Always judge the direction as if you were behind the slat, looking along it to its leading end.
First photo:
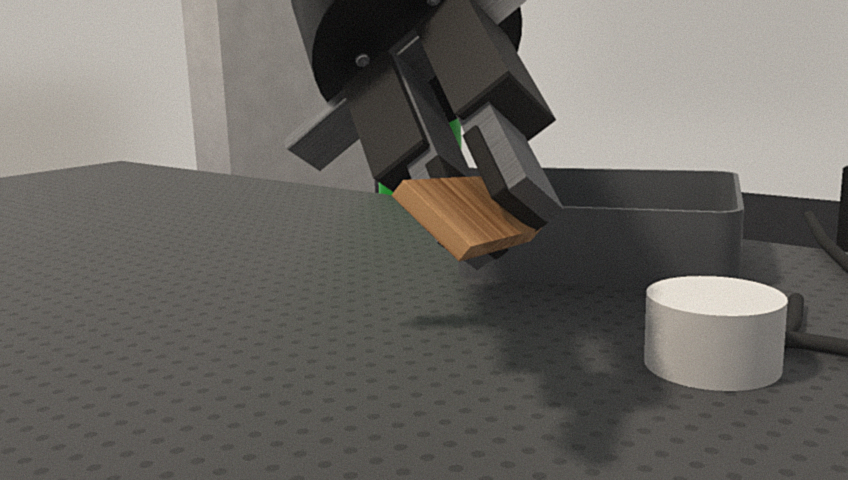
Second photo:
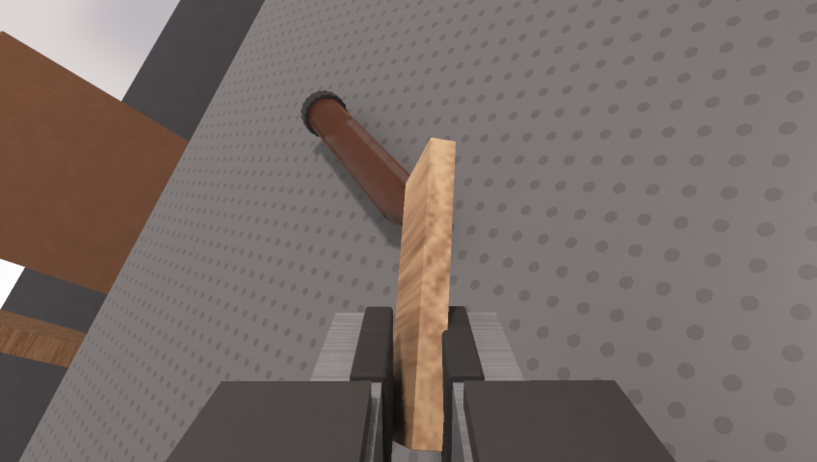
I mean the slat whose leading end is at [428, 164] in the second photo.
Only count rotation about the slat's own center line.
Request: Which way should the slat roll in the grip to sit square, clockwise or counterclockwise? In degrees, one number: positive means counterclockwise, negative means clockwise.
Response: +13
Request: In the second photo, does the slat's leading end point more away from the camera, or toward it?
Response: away
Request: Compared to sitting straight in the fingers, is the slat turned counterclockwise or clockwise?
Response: clockwise
